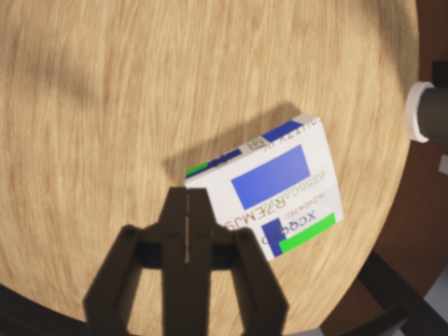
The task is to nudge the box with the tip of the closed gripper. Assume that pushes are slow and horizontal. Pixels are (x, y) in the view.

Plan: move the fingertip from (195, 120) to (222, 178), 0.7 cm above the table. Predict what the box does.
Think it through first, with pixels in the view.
In the view, it goes mostly down.
The center of mass is at (273, 200). Projected to the push's height, it's at (270, 196).
The push's line passes left of the center of mass.
Pushing down, left of the center of mass, turns it counterclockwise.
Answer: It slides, and turns counterclockwise by about 10° (seen from above).
